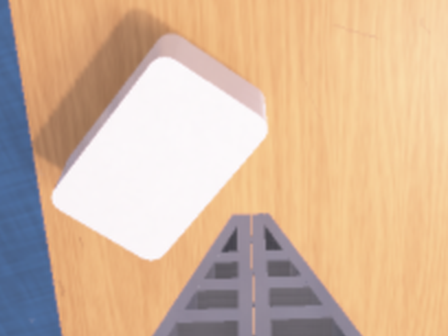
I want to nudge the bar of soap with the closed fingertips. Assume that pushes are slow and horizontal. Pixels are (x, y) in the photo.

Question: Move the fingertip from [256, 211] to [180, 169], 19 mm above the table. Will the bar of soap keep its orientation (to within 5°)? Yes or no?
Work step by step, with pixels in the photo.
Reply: In the photo, it goes mostly left.
The center of mass is at [161, 148]. Projected to the push's height, it's at [159, 156].
The push's line passes through the center of mass.
Pushing left, through the center of mass, slides it with almost no turn.
Answer: Yes
